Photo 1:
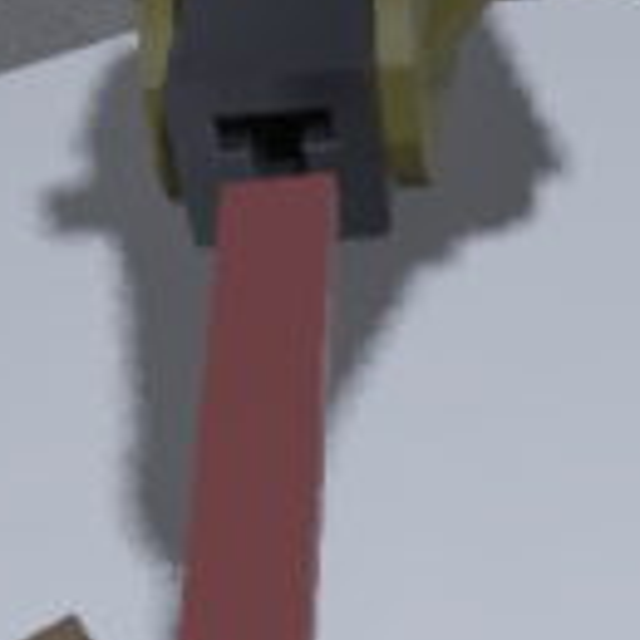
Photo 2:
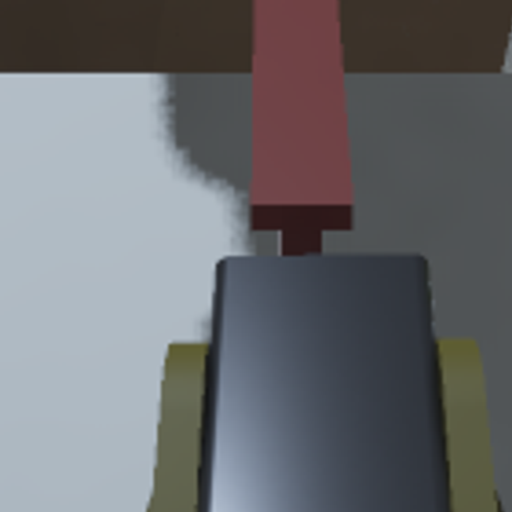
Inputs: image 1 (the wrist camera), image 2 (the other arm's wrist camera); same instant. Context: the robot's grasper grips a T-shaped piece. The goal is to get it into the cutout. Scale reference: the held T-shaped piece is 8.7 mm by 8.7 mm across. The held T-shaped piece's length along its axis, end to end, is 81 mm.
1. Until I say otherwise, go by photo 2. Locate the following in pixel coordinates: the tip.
x=301, y=246
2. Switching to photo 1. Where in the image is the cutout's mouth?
x=278, y=163
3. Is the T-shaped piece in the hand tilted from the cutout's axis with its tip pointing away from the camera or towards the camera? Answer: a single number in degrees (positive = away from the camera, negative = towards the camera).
-2
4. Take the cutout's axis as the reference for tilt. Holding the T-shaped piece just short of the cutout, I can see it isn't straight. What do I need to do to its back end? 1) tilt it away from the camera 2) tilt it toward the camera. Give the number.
2
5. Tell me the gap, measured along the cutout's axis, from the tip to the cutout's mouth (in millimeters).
10 mm
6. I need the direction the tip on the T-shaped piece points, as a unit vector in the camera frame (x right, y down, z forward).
[0.06, -0.78, 0.62]
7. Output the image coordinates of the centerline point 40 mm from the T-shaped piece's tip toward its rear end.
x=259, y=617
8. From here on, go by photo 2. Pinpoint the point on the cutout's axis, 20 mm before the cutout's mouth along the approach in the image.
x=321, y=191
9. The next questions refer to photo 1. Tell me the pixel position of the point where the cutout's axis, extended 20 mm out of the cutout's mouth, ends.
x=257, y=325
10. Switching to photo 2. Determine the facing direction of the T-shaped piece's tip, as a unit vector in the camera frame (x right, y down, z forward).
[0.05, 0.53, -0.85]
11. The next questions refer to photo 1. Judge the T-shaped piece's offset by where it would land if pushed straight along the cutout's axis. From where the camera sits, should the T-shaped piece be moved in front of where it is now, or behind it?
behind
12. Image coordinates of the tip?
x=287, y=221
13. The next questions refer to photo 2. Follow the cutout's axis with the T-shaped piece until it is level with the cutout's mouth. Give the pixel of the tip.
x=301, y=321
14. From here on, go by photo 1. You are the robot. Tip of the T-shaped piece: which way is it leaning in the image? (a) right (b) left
b
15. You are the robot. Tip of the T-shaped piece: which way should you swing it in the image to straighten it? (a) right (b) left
a
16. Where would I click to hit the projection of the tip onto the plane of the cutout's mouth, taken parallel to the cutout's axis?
x=296, y=145
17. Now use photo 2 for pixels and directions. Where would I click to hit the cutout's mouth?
x=322, y=336
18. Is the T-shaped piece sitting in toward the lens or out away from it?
in
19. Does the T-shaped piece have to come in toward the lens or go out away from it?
out
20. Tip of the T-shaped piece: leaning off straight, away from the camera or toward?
Toward
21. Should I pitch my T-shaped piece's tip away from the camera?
Yes.
